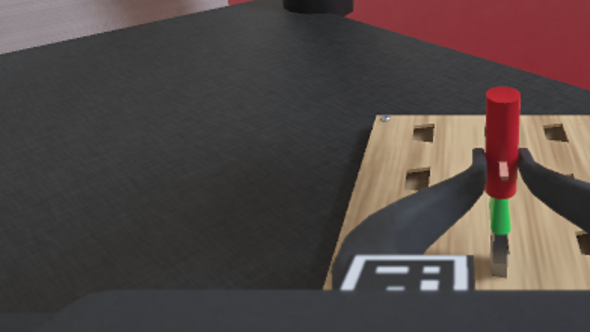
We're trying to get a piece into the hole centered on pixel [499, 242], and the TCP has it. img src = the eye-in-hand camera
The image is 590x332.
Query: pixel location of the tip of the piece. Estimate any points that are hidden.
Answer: [498, 267]
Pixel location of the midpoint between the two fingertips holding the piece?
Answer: [500, 156]
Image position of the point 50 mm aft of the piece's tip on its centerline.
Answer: [502, 131]
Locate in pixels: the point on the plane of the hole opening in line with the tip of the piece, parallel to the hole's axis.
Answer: [498, 268]
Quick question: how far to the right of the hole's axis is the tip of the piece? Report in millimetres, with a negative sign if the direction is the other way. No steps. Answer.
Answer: -0.2
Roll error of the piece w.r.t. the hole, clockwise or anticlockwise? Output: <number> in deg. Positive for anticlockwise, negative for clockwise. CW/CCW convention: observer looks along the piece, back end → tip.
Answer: 0.0
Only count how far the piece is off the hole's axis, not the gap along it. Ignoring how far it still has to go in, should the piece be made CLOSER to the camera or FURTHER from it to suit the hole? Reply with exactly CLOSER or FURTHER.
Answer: FURTHER
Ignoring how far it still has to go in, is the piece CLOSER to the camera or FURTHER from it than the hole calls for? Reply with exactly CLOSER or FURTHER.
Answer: CLOSER
